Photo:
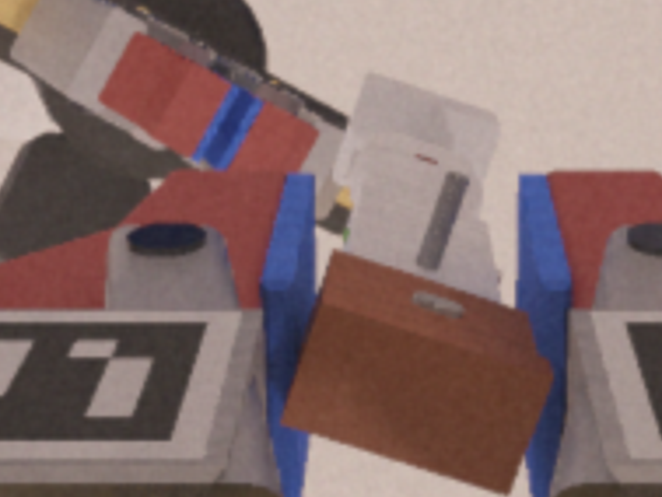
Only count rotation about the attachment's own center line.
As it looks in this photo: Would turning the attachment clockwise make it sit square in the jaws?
No
